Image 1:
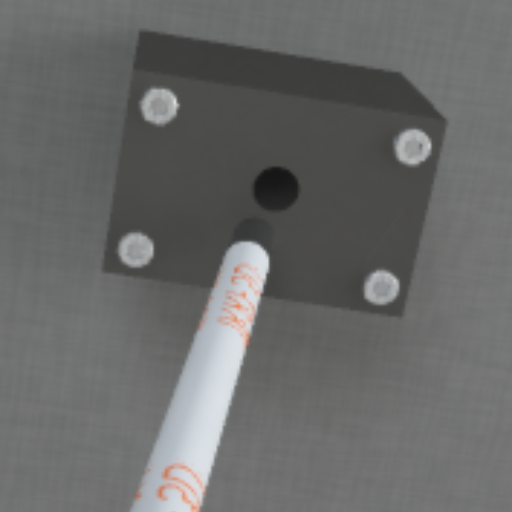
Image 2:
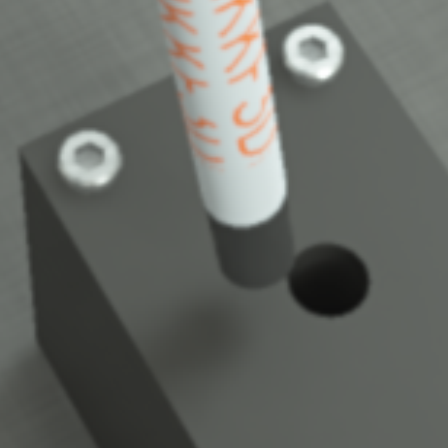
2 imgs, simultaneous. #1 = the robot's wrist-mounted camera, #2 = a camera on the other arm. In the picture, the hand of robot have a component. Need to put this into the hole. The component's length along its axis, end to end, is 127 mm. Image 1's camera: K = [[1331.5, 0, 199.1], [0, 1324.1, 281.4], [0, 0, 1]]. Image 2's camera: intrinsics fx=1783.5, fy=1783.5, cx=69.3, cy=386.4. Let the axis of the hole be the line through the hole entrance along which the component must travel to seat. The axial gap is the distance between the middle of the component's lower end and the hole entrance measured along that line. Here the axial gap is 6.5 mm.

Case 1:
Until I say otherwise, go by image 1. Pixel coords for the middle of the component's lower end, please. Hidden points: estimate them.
(255, 235)
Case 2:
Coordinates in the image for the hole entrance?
(275, 189)
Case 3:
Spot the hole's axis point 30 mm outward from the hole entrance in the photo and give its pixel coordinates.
(289, 236)
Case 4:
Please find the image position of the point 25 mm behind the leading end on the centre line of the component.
(237, 291)
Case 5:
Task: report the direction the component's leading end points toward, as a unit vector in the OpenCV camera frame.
[0.16, -0.39, 0.91]
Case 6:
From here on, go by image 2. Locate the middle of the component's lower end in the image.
(257, 260)
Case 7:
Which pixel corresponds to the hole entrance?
(328, 280)
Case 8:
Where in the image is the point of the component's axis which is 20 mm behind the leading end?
(235, 144)
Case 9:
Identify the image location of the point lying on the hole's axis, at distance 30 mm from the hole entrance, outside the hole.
(369, 129)
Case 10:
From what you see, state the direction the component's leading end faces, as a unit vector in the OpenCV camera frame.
[0.19, 0.45, 0.87]
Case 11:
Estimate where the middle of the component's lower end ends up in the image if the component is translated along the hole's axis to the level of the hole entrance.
(252, 289)
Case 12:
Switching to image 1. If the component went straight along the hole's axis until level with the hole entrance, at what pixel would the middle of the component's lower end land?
(253, 225)
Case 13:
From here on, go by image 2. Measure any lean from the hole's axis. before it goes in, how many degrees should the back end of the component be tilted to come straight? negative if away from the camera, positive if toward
+2°
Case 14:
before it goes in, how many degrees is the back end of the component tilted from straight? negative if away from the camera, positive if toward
-2°
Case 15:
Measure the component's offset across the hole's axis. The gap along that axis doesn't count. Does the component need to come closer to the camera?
No.
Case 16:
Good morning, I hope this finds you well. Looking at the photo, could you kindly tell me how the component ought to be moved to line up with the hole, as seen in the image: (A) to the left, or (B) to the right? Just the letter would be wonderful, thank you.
B
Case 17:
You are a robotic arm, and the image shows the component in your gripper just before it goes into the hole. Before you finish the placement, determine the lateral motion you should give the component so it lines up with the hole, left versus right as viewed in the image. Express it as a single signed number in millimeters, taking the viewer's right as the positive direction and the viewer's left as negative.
+7.3 mm
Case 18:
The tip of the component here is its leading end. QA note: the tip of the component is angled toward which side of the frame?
Right
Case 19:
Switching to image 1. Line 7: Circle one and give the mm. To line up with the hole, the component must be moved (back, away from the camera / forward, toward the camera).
Forward, toward the camera, 5.5 mm
